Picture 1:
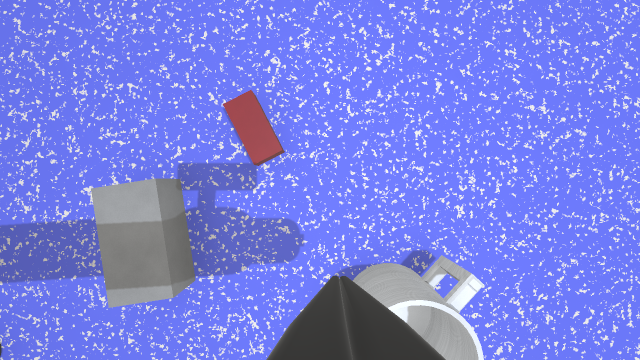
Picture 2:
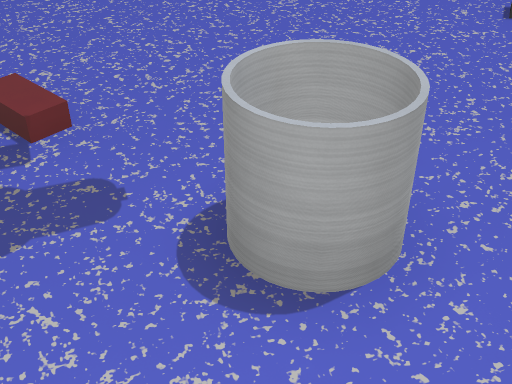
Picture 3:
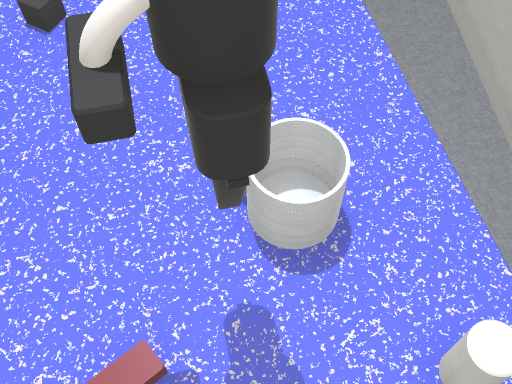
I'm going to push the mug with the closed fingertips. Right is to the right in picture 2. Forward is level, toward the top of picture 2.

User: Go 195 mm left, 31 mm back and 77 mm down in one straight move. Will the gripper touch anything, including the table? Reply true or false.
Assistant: false
